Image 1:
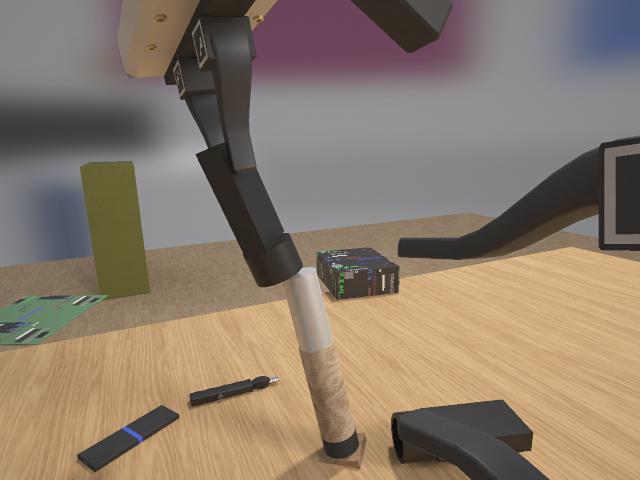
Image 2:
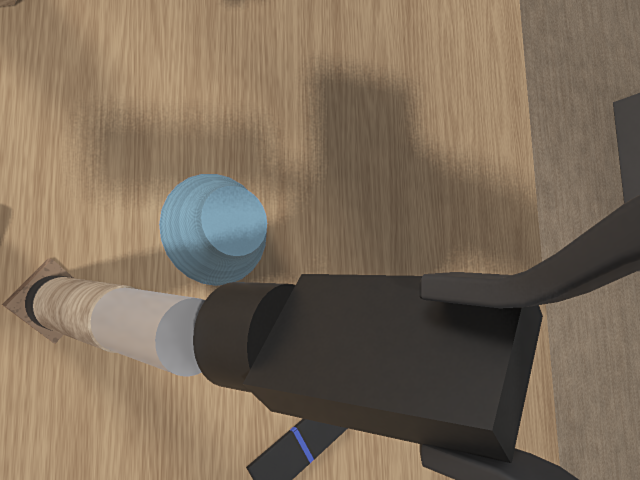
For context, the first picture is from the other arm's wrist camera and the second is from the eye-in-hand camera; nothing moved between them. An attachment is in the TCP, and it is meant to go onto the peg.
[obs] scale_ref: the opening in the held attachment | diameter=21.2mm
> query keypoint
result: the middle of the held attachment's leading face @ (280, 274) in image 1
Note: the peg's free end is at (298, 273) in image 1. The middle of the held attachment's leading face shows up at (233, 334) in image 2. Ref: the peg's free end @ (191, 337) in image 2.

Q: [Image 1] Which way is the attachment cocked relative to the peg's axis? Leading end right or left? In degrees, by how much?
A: 10° right
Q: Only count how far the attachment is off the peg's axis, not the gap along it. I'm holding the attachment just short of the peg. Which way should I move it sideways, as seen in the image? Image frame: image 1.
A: Right.
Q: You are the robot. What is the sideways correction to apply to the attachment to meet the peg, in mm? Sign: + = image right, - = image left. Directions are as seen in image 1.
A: +9.8 mm
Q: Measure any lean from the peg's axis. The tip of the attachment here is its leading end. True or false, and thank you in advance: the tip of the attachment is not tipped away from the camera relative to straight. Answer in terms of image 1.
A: False
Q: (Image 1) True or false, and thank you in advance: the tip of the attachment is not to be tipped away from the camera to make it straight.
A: True
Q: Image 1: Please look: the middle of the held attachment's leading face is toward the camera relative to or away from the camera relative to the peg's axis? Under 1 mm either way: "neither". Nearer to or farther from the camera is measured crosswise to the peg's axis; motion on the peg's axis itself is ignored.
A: toward
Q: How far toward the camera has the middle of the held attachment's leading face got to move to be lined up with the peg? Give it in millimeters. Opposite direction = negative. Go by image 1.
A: -3.7
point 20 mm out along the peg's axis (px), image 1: (289, 238)
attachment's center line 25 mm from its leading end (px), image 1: (261, 233)
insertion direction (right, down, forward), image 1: [0.22, 0.96, 0.18]
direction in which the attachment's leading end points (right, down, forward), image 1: [0.37, 0.89, 0.28]
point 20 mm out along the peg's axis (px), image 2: (236, 348)
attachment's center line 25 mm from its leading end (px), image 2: (308, 342)
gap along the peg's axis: 2.7 mm
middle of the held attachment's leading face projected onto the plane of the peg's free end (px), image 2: (227, 332)
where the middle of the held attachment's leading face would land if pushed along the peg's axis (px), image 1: (281, 279)
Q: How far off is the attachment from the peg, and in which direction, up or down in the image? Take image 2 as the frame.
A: 3.1 mm up
